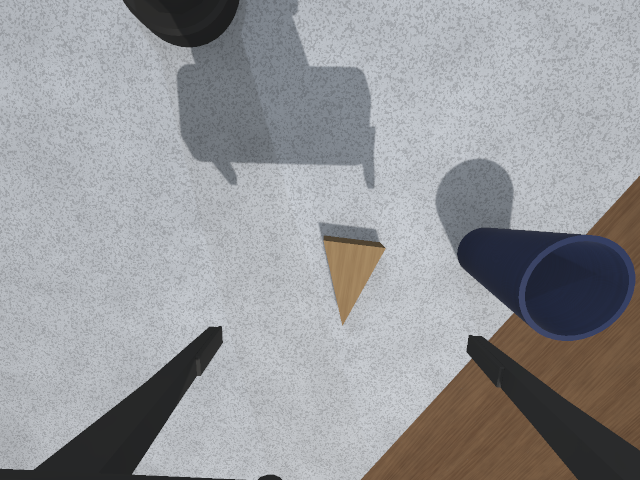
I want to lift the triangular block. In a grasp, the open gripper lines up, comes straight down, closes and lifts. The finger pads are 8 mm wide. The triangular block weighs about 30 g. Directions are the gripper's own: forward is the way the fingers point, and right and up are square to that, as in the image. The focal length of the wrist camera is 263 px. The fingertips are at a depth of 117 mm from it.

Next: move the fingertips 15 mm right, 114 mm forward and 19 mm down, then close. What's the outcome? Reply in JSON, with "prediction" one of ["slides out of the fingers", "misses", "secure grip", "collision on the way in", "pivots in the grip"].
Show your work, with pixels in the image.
Open fingertips: (290, 283) and (413, 287)
Their height above the table: 20 mm
Way in: clear.
The fingers overlap it by 4 mm from their tips.
Width at the pads: 27 mm
Once gripped, the pads press on it about 20° from head-on.
Weight: about 30 g
Center of mass: (349, 268), 13 mm horizontally from the middle of where it's gripped
The pads can hold that.
Answer: {"prediction": "secure grip"}

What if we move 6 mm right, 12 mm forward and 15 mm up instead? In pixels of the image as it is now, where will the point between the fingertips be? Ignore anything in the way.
(355, 297)
